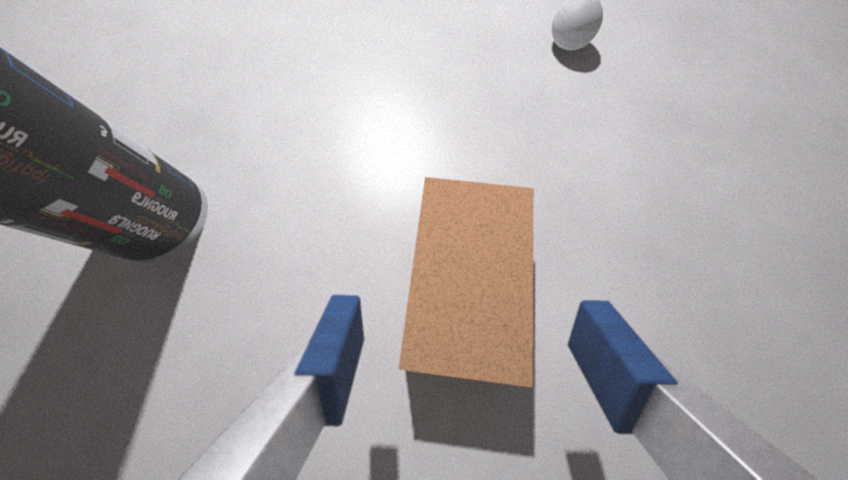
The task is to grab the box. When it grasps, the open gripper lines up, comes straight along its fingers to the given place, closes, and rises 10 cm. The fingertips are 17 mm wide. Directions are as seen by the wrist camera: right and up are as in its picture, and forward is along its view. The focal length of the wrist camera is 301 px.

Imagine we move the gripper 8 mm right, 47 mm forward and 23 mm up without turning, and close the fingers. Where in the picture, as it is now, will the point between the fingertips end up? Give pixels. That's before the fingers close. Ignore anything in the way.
(470, 248)

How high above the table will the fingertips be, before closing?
15 mm

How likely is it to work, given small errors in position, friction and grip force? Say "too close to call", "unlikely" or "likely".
likely

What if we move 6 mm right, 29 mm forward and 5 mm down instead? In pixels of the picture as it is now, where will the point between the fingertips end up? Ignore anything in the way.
(471, 313)

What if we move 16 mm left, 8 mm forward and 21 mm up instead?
(419, 255)

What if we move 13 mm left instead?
(426, 321)

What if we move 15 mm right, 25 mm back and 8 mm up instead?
(542, 316)

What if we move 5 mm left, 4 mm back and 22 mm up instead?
(452, 253)

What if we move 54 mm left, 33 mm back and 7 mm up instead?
(241, 331)
